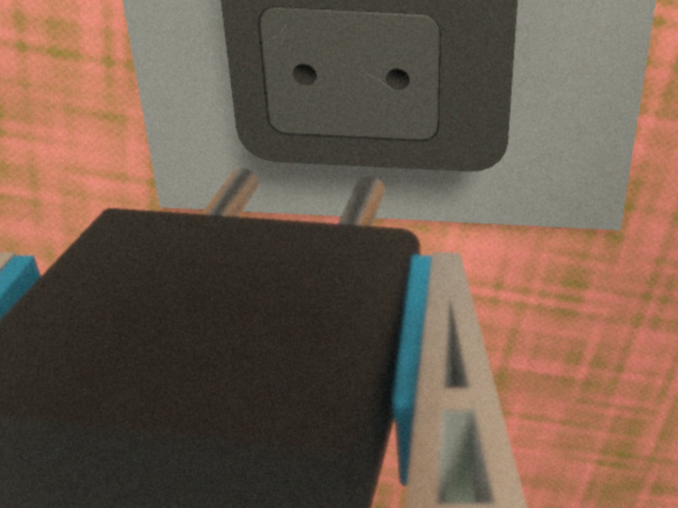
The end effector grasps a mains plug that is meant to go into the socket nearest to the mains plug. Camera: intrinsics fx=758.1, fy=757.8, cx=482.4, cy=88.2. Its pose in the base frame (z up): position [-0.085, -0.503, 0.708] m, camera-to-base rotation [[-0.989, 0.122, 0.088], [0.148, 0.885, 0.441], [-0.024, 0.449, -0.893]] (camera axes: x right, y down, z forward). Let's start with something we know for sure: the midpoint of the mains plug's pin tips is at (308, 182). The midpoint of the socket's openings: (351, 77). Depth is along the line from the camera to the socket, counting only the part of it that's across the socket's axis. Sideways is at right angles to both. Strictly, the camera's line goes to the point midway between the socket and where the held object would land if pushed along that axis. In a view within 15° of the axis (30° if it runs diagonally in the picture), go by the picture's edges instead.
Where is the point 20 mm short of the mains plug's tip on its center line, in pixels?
(256, 272)
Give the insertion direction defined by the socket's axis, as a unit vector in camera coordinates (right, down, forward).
[0.02, -0.45, 0.89]
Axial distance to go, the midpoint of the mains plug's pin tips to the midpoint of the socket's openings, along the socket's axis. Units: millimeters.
46 mm
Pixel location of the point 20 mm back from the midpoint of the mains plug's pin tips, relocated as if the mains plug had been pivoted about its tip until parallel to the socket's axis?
(270, 273)
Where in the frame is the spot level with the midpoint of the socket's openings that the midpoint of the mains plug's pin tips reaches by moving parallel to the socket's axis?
(360, 55)
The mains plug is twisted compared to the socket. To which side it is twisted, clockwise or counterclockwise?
Counterclockwise
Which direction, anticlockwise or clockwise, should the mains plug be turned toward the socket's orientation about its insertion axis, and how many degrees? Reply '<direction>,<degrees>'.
clockwise,2
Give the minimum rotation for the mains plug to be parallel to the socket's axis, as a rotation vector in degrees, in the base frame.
[-1, -5, 0]
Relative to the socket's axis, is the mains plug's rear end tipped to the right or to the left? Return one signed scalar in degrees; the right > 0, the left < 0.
-5
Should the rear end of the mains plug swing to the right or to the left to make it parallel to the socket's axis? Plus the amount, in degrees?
5° right
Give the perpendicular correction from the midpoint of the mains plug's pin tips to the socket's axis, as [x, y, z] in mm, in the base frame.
[3.0, 4.5, 0.0]
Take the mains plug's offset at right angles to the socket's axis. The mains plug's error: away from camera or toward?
Toward the camera.
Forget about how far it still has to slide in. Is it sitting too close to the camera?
Yes
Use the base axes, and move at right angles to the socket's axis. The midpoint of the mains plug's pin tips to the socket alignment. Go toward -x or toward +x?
+x
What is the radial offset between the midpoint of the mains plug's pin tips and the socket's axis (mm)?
5
